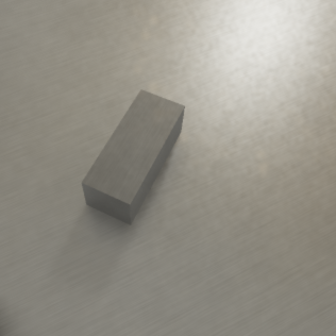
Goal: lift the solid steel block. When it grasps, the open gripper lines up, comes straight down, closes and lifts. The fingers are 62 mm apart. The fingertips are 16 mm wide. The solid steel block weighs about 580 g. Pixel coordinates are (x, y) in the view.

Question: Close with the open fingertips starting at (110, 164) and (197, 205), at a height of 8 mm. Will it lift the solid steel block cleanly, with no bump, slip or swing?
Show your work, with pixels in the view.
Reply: Way in: a finger hits the solid steel block at (99, 157).
Answer: No.
